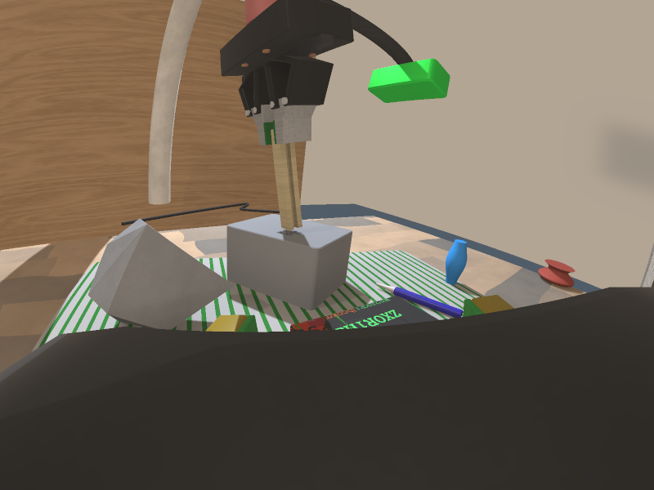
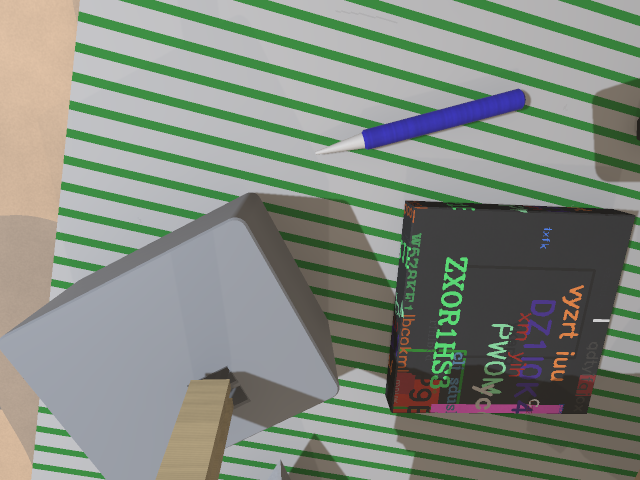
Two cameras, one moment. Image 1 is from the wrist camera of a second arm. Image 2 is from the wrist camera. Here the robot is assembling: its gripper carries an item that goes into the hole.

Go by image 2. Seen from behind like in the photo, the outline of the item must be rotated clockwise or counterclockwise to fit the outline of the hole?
counterclockwise
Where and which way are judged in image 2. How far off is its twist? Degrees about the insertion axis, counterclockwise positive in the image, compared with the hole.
-25
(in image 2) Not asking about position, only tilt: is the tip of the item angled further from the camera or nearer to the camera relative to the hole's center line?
nearer
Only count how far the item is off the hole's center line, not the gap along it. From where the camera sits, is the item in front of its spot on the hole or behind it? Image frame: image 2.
in front
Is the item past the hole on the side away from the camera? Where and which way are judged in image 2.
No
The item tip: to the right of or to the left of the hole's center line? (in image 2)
left
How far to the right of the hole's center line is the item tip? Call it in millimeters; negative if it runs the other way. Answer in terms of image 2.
-2
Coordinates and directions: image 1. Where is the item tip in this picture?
[291, 227]
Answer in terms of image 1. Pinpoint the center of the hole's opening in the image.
[289, 232]
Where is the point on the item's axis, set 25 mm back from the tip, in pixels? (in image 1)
[288, 195]
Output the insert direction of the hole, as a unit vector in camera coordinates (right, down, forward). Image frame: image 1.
[-0.11, 0.95, 0.30]
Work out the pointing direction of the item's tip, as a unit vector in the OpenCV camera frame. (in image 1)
[0.07, 0.93, 0.37]
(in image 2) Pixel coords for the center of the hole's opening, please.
[219, 393]
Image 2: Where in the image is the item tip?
[212, 394]
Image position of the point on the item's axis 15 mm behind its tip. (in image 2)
[201, 435]
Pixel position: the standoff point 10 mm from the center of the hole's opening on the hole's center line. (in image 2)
[213, 413]
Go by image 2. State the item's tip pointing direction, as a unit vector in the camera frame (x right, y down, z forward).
[-0.01, -0.44, 0.90]
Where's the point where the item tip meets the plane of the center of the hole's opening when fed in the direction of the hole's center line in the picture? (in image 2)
[214, 386]
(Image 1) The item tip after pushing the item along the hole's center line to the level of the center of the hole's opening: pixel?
[291, 231]
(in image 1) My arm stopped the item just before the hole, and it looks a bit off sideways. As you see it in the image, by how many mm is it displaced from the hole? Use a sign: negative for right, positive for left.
-1 mm
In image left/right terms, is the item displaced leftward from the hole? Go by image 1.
No
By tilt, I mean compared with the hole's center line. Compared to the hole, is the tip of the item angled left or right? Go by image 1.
Right.
